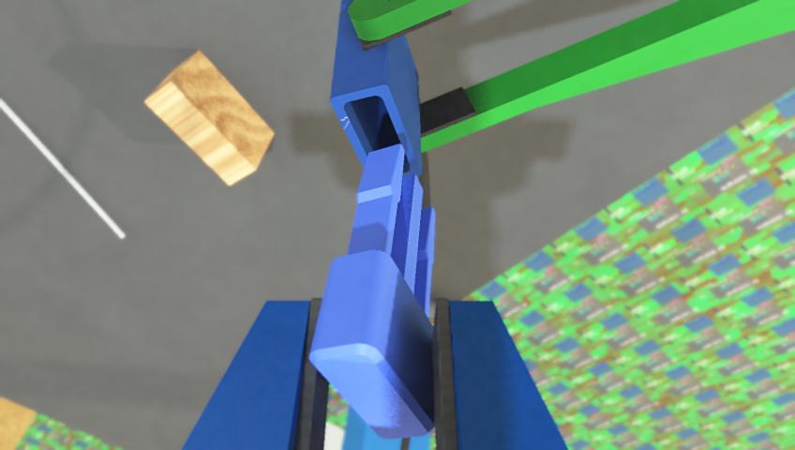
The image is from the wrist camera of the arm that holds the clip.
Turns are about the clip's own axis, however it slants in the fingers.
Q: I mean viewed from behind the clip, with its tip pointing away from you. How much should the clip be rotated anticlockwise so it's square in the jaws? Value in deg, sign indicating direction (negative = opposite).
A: -23
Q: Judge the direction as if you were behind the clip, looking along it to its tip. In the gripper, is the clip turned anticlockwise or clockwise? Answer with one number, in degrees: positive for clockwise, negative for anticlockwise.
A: -23
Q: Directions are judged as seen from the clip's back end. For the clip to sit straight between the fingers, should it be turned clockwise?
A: Yes
